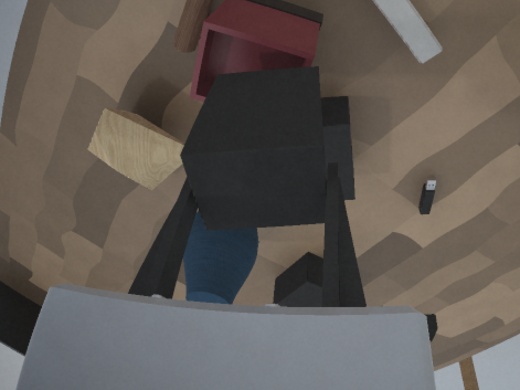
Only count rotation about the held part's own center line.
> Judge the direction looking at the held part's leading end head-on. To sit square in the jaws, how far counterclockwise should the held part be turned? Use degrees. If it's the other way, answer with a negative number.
0
